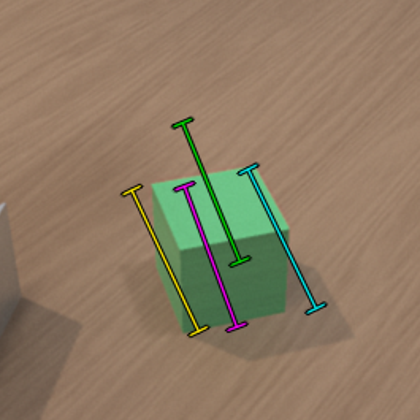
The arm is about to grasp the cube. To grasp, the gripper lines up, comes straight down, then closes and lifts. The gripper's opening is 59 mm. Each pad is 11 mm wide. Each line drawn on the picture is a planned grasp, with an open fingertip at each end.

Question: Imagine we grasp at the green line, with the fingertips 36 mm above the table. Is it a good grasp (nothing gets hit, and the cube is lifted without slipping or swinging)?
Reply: No
